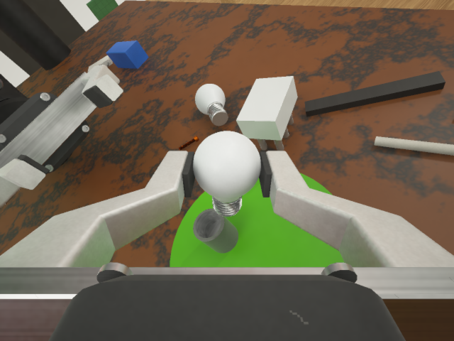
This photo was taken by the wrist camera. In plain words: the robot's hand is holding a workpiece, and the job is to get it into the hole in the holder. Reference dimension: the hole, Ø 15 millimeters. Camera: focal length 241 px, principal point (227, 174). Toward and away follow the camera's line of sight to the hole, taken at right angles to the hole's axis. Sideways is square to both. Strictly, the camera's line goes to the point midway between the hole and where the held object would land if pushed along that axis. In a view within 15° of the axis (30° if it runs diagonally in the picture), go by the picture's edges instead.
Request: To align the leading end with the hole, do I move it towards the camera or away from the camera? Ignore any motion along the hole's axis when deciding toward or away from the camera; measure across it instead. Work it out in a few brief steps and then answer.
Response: Leading end at (227, 204), hole at (208, 224)
Gap along the axis ≈ 10.8 mm
Pushed straight in, it lands at (235, 213)
Its miss has a component of 12.5 px towards the camera
Scale that way ≈ 1.61 px/mm
Offset = 12.5 / 1.61 = 7.8 mm
So: away
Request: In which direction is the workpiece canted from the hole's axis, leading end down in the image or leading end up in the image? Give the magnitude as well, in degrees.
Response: 18 deg down
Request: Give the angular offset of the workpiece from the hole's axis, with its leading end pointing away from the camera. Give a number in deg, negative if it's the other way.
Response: 14
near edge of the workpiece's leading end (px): (236, 214)
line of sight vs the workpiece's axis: 30 deg
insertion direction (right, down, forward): [0.38, 0.53, 0.76]
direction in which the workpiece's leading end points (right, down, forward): [0.00, 0.60, 0.80]
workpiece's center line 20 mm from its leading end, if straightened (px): (208, 183)
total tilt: 23 deg
